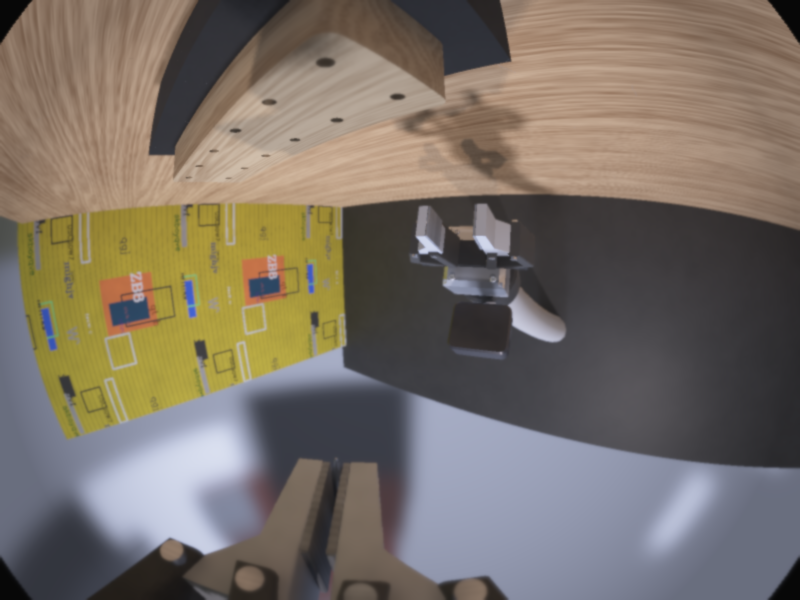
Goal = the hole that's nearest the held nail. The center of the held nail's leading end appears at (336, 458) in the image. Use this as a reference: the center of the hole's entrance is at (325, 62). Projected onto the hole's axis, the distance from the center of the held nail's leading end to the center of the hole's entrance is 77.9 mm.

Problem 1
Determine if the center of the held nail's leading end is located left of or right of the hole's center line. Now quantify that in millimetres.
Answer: 0.5 mm left
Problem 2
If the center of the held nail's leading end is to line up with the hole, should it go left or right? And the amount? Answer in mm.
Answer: 0.5 mm right
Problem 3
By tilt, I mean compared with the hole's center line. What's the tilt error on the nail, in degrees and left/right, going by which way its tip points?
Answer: 2° right
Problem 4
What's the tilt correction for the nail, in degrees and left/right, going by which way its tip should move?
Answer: 2° left
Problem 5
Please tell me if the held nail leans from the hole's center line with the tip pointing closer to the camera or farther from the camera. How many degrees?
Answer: 3 degrees farther
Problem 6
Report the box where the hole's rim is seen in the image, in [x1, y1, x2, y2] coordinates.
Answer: [315, 57, 335, 67]
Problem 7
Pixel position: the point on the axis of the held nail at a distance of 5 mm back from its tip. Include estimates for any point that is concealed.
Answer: (337, 475)
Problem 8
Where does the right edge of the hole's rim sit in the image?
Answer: (335, 63)
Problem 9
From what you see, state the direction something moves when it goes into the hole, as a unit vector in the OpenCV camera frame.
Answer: [0.00, -0.98, -0.21]
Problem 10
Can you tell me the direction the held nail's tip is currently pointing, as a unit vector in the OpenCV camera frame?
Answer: [0.02, -0.99, -0.15]
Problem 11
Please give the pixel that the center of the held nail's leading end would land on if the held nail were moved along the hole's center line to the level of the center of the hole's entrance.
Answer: (322, 63)
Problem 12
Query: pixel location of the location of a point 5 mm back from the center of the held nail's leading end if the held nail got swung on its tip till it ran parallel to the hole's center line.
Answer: (338, 474)
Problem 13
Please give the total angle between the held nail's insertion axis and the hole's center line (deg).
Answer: 4
